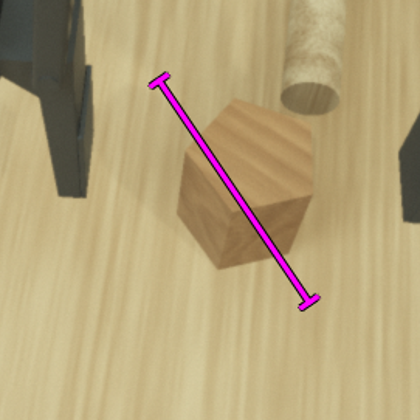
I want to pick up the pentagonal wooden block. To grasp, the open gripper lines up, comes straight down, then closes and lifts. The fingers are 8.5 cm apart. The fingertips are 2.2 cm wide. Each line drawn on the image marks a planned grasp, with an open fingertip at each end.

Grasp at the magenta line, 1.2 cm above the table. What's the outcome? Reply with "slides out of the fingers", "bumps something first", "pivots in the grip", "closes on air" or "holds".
holds
